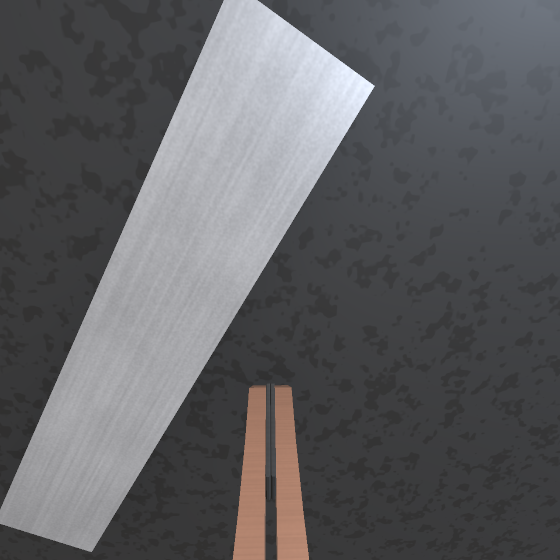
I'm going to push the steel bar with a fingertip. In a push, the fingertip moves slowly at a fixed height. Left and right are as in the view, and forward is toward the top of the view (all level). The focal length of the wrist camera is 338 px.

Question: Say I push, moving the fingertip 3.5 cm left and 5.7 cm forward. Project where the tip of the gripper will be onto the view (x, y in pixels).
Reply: (134, 221)

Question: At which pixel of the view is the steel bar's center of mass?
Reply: (147, 343)

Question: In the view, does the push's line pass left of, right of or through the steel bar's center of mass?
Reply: Right of it

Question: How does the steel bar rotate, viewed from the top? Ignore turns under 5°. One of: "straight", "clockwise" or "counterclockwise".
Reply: counterclockwise

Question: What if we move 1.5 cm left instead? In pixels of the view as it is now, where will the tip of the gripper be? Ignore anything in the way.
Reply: (222, 396)

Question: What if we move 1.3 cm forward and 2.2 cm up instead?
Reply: (270, 411)
